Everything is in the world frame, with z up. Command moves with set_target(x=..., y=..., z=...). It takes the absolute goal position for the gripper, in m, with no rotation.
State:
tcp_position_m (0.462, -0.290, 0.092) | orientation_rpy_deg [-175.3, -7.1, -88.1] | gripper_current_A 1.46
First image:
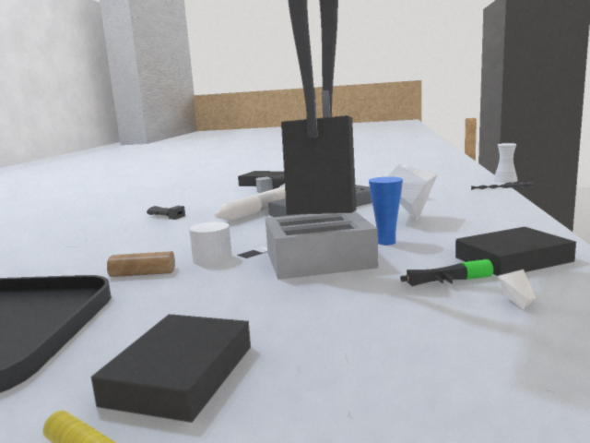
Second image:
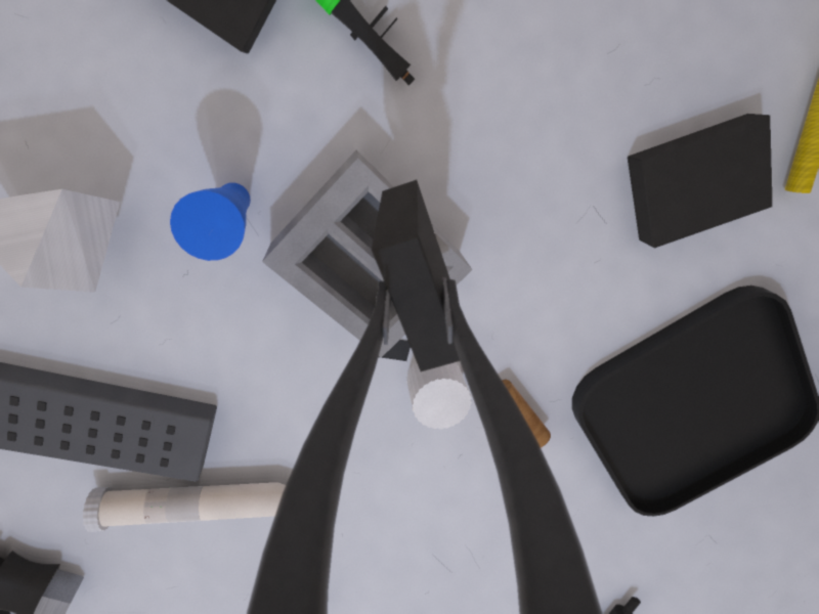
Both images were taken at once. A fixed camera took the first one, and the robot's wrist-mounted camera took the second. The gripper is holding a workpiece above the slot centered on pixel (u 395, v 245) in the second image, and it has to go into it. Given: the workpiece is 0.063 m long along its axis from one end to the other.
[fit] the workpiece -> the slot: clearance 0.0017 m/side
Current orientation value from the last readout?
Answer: [-175.3, -7.1, -88.1]

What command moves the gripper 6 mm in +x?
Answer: set_target(x=0.468, y=-0.290, z=0.092)
